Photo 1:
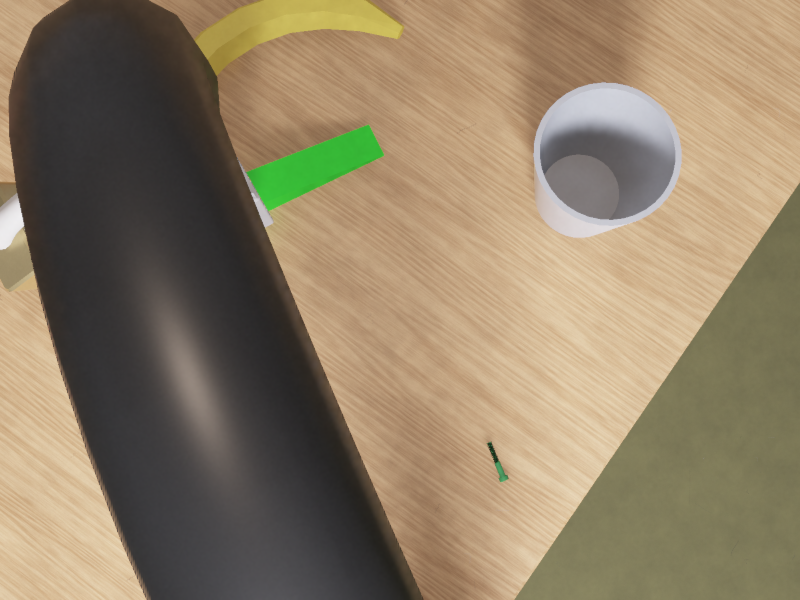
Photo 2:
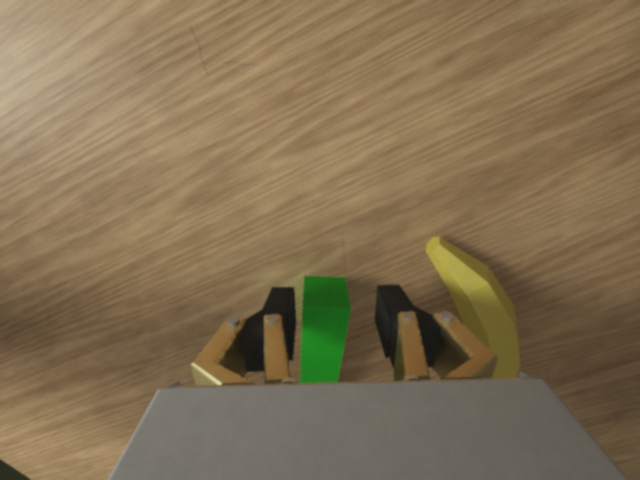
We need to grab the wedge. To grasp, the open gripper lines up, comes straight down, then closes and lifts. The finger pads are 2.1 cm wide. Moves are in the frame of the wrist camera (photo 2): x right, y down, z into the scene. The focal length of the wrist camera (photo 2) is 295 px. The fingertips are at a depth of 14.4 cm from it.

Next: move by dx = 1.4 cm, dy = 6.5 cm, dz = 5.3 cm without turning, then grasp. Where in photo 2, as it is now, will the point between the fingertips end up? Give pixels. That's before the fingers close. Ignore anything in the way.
(351, 383)

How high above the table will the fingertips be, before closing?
0.4 cm

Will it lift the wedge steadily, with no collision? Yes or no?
No

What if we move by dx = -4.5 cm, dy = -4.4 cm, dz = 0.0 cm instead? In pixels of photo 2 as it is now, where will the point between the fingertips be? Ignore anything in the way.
(243, 213)

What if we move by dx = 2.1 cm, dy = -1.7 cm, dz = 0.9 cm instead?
(374, 266)

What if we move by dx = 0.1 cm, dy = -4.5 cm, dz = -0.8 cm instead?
(339, 209)

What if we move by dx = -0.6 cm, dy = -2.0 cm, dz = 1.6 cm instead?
(322, 259)

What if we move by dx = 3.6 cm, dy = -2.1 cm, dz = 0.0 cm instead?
(410, 260)
